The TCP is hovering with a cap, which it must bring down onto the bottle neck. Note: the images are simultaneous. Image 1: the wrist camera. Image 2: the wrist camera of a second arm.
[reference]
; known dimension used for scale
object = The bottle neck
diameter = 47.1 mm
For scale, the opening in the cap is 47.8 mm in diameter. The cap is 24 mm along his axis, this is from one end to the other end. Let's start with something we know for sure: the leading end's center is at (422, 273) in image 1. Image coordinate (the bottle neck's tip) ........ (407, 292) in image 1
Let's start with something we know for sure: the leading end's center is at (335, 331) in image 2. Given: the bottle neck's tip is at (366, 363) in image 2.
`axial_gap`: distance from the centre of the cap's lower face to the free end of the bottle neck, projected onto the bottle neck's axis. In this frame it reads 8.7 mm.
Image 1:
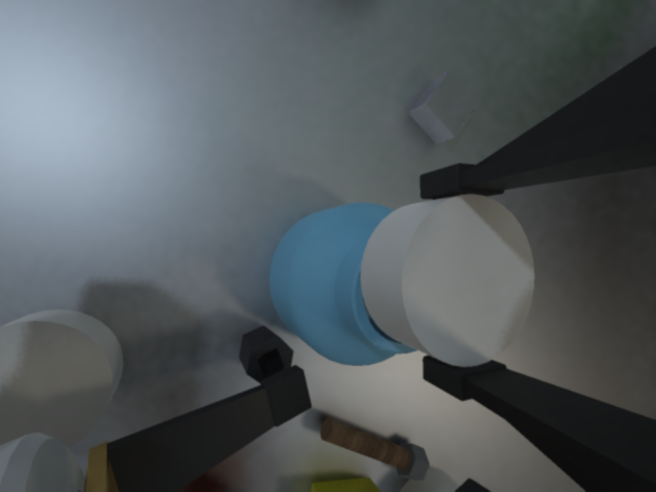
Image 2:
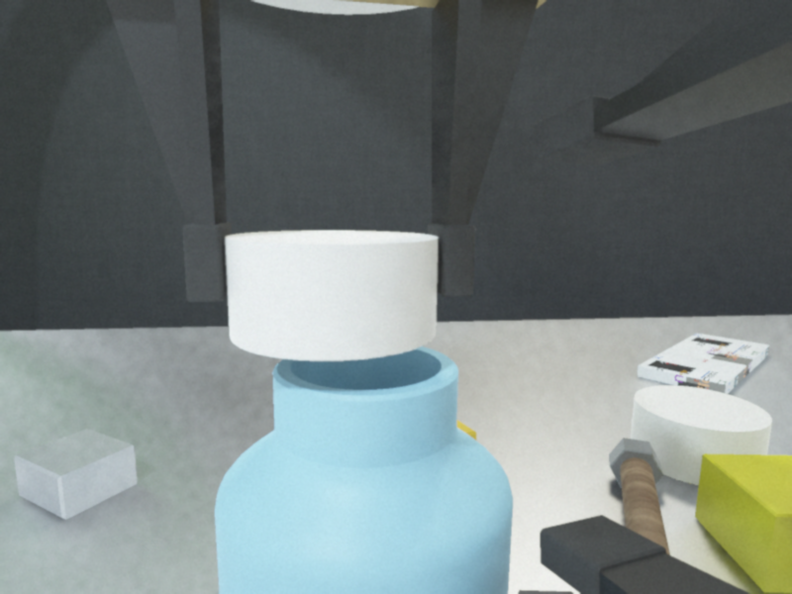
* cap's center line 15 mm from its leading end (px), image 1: (452, 277)
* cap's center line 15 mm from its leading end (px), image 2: (334, 272)
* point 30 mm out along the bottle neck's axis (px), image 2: (366, 246)
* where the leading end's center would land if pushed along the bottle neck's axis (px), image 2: (335, 364)
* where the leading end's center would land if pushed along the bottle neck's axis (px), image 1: (408, 272)

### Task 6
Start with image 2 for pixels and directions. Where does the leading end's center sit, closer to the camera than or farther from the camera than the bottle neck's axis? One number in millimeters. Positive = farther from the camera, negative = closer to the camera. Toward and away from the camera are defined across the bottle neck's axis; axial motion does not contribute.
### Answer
-0.2

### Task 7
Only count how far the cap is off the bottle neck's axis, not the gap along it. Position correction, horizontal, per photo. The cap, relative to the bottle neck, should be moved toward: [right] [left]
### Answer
Right

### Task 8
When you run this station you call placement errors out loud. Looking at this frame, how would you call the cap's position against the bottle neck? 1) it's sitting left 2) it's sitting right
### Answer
1

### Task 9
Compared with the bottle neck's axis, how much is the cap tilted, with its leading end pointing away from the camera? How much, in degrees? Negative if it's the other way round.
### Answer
0
